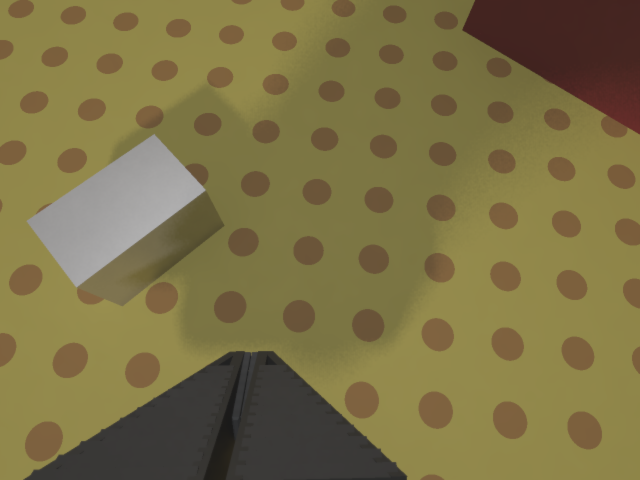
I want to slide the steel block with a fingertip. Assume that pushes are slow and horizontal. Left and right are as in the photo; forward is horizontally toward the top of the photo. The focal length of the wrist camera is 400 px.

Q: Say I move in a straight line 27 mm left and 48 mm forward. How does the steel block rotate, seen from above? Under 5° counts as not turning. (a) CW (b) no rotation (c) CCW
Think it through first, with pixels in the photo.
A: The push goes from (252, 362) to (174, 201).
In the photo, it goes mostly up.
The center of mass is at (137, 223).
The push's line passes right of the center of mass.
Pushing up, right of the center of mass, turns it counterclockwise.
Answer: c
